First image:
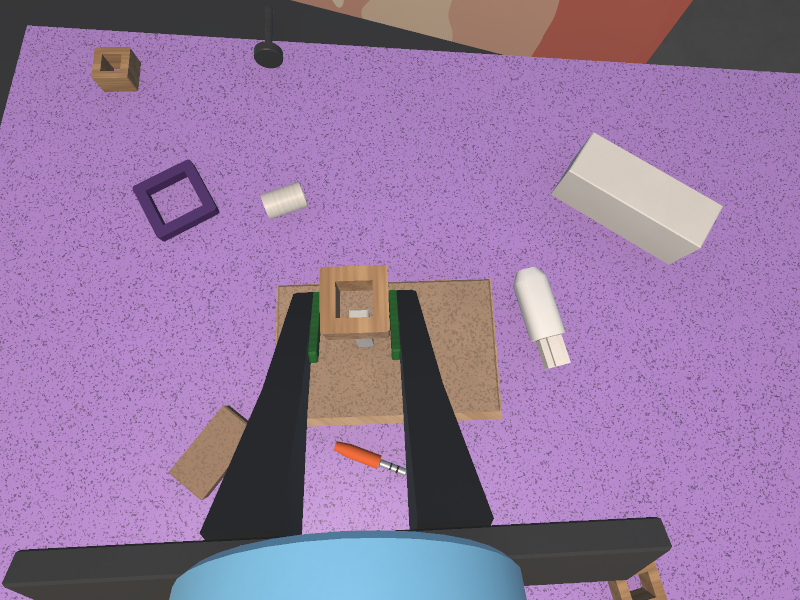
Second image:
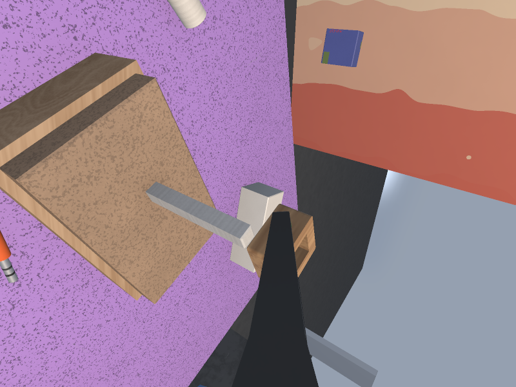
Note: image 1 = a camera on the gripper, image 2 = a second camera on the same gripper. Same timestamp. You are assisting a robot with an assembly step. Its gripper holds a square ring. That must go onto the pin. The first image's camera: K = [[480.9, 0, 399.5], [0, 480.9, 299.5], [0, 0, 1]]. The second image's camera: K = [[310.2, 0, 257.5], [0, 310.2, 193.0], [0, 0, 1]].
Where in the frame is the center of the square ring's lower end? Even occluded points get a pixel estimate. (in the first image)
[357, 307]
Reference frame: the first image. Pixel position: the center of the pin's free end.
[358, 318]
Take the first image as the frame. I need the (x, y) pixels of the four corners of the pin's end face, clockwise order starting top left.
[350, 310], [366, 310], [366, 325], [350, 326]
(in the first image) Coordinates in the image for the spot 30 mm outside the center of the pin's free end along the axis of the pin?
[351, 297]
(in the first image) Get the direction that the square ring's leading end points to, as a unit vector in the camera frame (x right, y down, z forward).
[-0.01, 0.22, 0.98]
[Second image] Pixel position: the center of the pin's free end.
[248, 237]
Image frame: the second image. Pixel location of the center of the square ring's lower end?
[268, 240]
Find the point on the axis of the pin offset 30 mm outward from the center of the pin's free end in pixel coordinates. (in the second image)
[327, 275]
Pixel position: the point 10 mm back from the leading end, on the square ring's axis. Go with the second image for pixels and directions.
[293, 252]
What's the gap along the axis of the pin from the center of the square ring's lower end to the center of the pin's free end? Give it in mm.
7 mm
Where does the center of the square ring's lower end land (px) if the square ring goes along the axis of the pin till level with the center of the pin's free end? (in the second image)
[251, 233]
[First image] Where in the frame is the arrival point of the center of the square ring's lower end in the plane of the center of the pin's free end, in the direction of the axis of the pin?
[358, 311]
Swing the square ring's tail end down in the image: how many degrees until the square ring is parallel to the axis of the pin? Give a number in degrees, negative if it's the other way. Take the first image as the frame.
0
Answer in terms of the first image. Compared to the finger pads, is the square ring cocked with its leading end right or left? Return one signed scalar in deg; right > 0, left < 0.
2
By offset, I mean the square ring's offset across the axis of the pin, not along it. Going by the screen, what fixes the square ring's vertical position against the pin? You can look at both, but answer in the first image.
Bring it lower
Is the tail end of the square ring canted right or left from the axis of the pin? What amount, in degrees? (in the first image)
0 degrees
